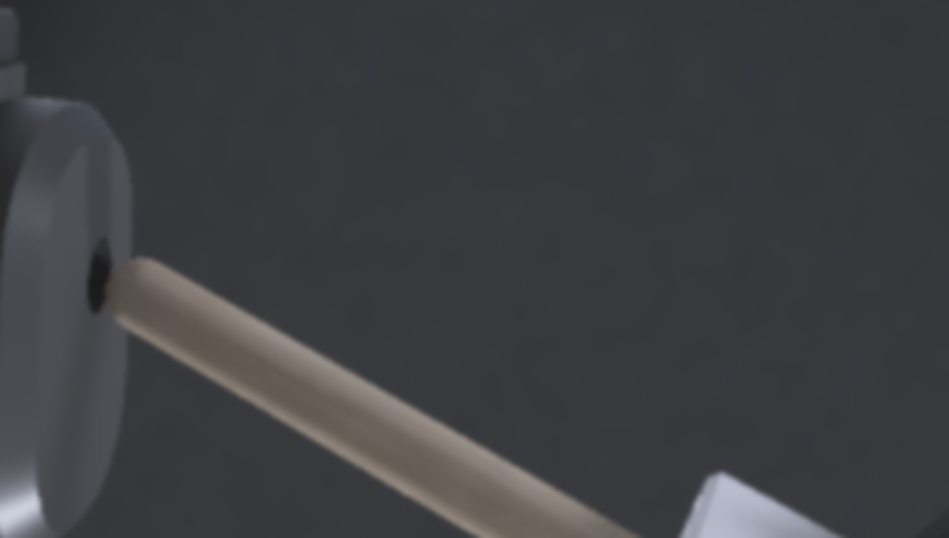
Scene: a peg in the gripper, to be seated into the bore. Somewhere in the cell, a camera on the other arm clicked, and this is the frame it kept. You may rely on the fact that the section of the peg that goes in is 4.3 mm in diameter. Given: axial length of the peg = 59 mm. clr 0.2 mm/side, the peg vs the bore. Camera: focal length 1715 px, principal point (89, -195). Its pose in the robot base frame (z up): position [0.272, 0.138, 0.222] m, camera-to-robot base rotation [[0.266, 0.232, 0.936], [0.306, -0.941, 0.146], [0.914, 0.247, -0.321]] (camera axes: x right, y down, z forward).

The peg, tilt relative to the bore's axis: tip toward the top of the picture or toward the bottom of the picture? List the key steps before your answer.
Tip at (112, 277)
20 mm back along its center line: (399, 444)
If it were straight, that would be at (431, 321)
The difference has a component of 127.0 px toward the bottom of the picture
At about 17.88 px/mm, that's 127.0 / 17.88 = 7.1 mm
Its tail end leans asin(7.1 / 20) = 21° that way, so its tip points toward the top of the picture
So: up
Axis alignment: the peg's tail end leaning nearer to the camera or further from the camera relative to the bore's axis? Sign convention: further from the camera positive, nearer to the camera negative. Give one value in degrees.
0
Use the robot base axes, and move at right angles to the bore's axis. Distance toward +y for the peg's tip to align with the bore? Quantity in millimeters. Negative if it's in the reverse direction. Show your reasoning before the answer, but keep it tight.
Move toward the bottom of the picture ≈ 0.0 mm, along [-0.06, -0.98, 0.20]
Move further from the camera ≈ 0.0 mm, along [1.00, -0.04, 0.08]
y: 0.0 × -0.98 + 0.0 × -0.04 = 0.0 mm
So: 0.0
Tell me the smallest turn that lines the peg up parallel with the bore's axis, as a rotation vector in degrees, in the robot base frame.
[-21, 1, -2]
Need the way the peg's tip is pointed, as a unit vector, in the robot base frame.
[0.08, 0.16, -0.98]
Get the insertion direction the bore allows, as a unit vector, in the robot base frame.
[0.07, -0.20, -0.98]
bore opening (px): (99, 276)
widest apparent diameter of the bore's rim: 77 px
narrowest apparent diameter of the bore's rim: 24 px
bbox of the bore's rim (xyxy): [86, 238, 112, 314]
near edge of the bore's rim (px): (87, 274)
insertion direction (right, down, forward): [-0.94, -0.03, 0.35]
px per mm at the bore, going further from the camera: 5.1
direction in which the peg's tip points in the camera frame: [-0.83, -0.37, 0.42]
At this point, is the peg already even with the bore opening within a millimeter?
yes
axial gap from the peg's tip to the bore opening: 0.9 mm
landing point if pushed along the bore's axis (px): (99, 275)
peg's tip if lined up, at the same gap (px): (112, 277)
